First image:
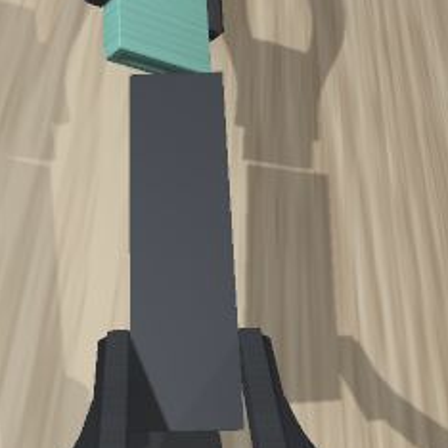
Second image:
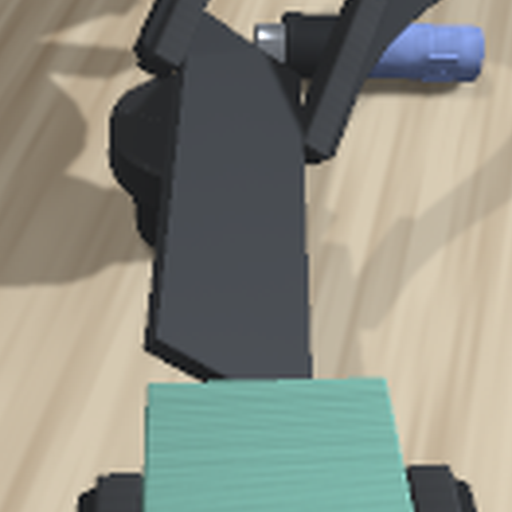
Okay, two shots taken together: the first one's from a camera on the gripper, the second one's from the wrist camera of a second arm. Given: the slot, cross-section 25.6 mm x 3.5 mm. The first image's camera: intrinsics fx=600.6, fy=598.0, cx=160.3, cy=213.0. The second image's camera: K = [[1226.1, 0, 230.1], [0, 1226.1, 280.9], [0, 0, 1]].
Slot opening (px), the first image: (159, 68)
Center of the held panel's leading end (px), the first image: (175, 75)
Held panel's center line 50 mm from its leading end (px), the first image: (181, 255)
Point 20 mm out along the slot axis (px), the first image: (162, 138)
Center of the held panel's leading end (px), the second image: (230, 389)
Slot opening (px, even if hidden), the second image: (266, 402)
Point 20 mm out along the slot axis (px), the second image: (258, 305)
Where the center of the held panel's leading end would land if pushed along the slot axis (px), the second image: (231, 396)
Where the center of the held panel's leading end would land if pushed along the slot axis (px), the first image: (175, 70)
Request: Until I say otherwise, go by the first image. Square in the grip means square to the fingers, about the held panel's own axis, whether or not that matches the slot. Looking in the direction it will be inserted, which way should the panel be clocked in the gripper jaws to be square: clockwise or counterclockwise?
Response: Clockwise
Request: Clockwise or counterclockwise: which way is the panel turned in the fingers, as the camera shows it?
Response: counterclockwise
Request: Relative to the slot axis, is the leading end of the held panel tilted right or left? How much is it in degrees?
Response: Right, 1 degree
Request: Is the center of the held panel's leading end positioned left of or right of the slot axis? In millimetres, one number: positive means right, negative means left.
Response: 4
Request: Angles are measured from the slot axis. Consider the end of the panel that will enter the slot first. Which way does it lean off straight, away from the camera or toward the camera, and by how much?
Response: Away from the camera, 4°
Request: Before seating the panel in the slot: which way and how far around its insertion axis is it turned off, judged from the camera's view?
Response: counterclockwise 37°
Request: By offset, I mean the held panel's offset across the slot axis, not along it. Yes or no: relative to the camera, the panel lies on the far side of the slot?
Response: Yes
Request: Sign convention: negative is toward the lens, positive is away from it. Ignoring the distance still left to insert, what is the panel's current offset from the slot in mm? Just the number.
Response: 2
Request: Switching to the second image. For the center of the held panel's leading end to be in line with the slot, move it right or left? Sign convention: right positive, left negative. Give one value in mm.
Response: 4
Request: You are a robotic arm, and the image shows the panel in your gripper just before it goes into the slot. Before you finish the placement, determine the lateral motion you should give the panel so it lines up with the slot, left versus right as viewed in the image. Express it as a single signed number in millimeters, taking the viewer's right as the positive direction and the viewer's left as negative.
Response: +4 mm
